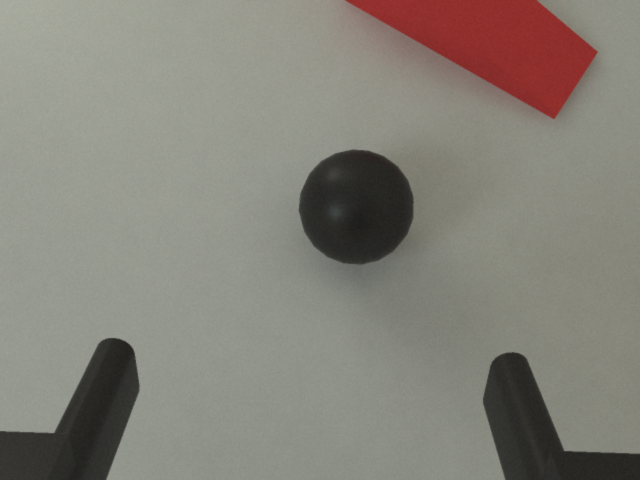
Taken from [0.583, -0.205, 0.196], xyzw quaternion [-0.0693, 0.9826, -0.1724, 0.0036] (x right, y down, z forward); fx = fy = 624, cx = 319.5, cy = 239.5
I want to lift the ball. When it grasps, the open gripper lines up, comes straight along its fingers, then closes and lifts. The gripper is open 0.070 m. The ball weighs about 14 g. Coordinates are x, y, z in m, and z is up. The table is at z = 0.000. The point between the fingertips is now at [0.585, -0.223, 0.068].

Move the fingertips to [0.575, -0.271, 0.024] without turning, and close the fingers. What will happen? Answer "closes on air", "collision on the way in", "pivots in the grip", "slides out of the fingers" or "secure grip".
slides out of the fingers
